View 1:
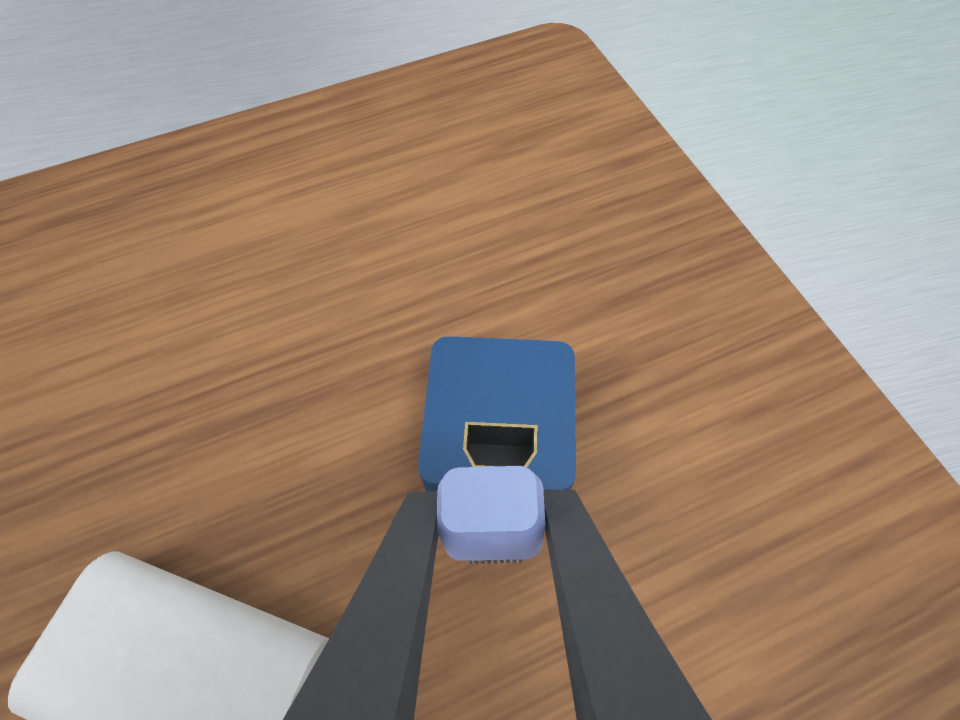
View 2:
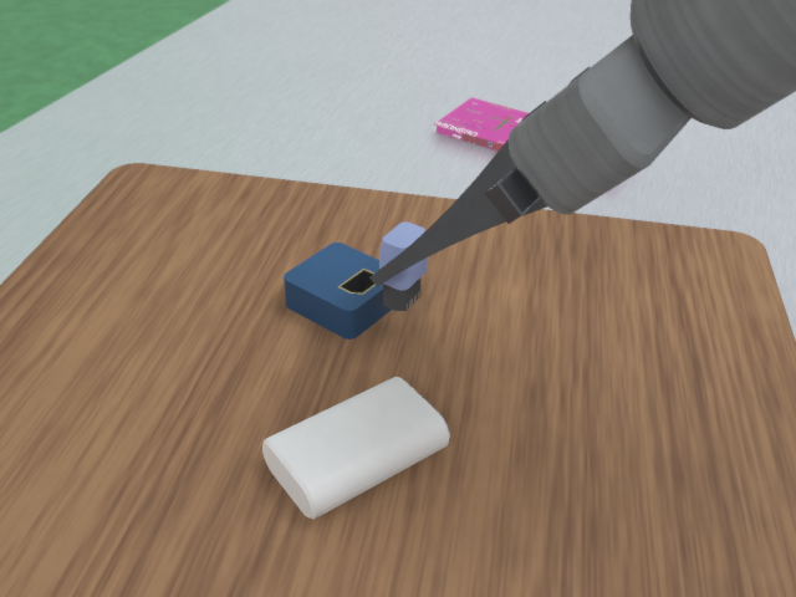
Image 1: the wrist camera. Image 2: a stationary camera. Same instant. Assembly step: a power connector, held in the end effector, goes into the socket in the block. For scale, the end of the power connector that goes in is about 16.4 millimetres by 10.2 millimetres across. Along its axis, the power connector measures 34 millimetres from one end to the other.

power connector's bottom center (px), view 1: (495, 540)
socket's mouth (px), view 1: (500, 446)
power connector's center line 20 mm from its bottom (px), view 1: (492, 518)
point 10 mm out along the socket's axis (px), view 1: (500, 431)
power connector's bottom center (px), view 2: (403, 300)
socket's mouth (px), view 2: (361, 282)
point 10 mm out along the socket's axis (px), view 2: (361, 264)
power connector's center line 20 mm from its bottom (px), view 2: (403, 262)
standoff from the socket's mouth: 1.5 mm
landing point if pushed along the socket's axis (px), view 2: (403, 303)
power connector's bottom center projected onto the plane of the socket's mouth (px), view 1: (495, 541)
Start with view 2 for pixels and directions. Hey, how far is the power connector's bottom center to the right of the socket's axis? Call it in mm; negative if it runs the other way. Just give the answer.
18.5
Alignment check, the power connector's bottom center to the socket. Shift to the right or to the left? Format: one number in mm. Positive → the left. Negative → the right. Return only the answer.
18.5
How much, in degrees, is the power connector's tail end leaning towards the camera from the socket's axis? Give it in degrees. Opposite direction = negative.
1
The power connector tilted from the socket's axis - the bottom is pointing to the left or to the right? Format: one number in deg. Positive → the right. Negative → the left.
1
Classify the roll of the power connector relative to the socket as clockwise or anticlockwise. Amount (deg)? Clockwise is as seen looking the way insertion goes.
4 degrees anticlockwise
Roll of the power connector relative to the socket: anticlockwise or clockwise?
anticlockwise
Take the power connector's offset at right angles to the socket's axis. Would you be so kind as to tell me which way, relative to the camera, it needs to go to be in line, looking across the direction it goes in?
Away from the camera
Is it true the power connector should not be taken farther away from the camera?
No
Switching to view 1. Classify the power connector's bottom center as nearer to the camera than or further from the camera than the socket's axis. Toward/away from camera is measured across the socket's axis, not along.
nearer
